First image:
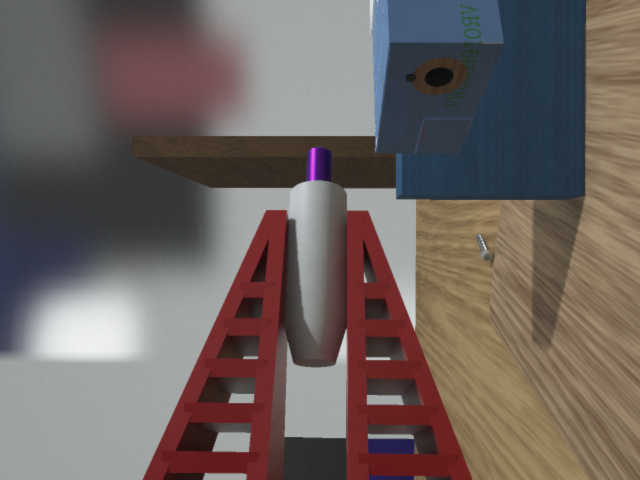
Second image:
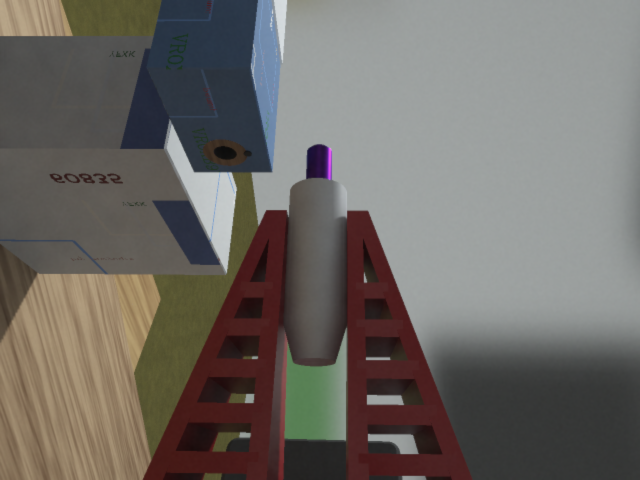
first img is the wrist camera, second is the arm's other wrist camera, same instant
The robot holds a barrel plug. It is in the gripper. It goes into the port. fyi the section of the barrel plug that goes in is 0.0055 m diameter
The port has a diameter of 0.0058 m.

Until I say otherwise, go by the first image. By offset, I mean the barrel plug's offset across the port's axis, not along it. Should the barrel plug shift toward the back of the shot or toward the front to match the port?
Toward the front
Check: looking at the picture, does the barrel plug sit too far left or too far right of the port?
Too far left
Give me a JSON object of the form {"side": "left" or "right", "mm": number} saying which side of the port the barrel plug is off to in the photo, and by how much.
{"side": "left", "mm": 25}
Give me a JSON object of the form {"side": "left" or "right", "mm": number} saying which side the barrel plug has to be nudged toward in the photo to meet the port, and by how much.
{"side": "right", "mm": 25}
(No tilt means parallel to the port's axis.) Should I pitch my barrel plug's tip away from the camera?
No.
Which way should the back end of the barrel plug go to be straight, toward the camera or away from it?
Away from the camera, by 2°.
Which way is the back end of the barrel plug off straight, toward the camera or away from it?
Toward the camera, by 2°.
